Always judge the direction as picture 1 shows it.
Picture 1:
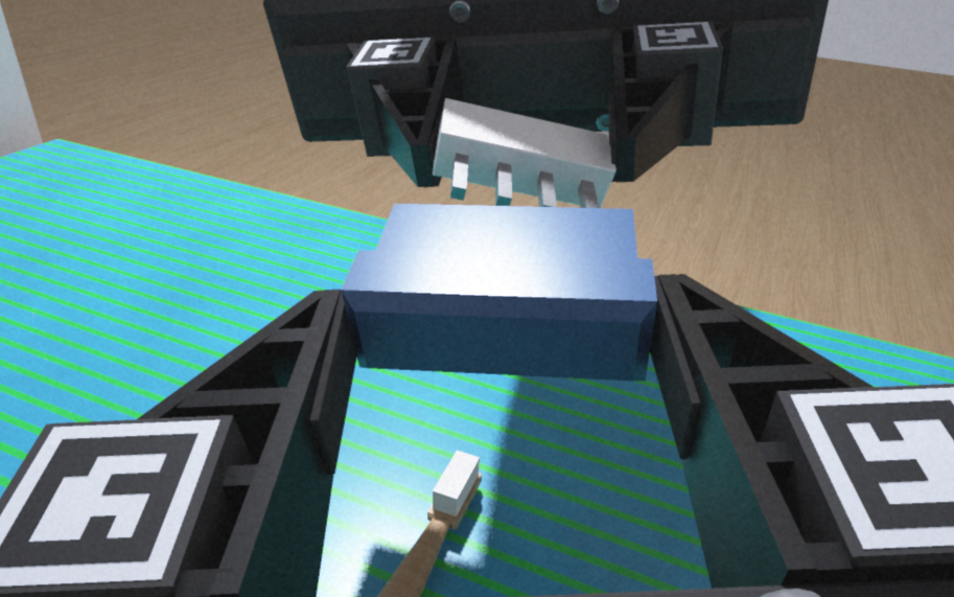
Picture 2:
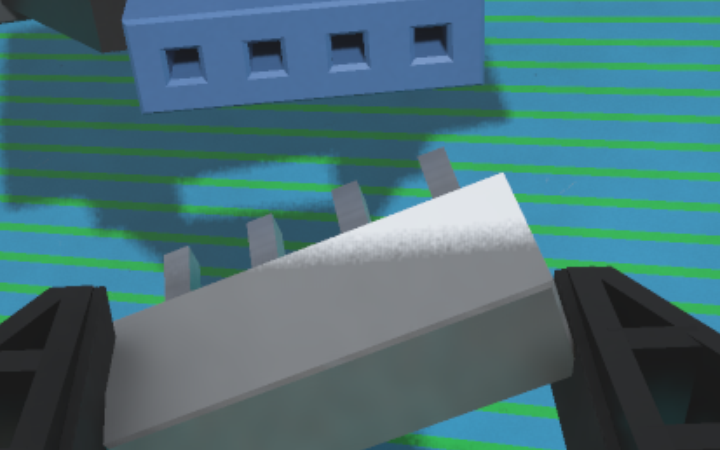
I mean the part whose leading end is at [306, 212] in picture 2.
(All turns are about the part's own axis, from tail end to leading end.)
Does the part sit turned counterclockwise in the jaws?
No
